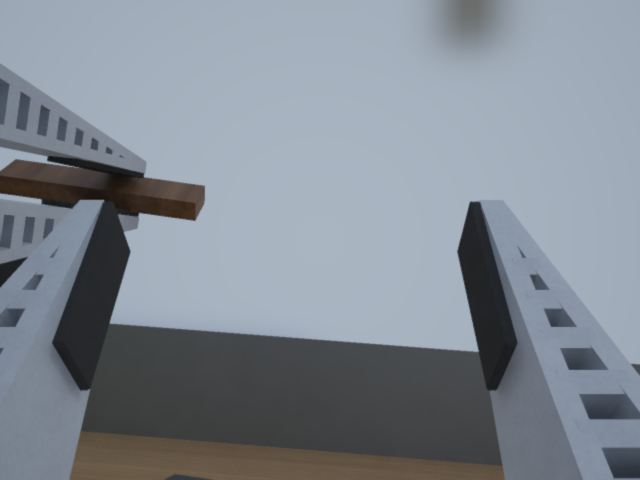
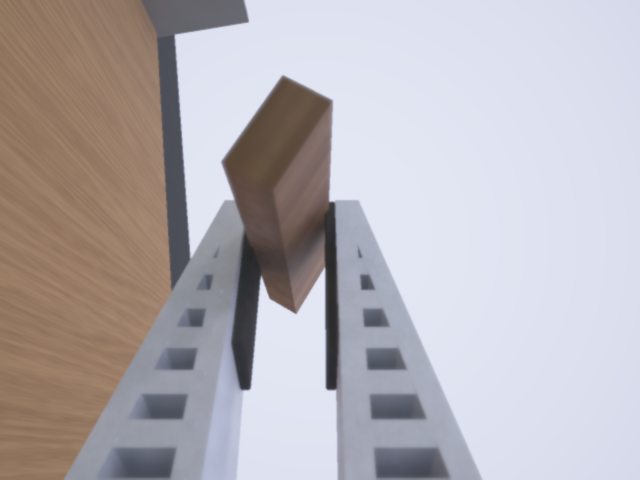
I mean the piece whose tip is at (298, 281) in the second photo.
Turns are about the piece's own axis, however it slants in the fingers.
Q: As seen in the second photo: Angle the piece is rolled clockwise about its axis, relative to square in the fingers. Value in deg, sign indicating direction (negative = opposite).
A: 30
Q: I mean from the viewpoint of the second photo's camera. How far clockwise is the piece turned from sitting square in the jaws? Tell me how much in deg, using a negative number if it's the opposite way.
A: 30
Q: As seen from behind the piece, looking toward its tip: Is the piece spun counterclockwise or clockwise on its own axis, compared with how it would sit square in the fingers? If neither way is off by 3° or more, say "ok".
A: Clockwise
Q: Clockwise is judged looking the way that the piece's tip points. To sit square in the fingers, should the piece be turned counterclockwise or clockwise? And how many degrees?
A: 30° counterclockwise
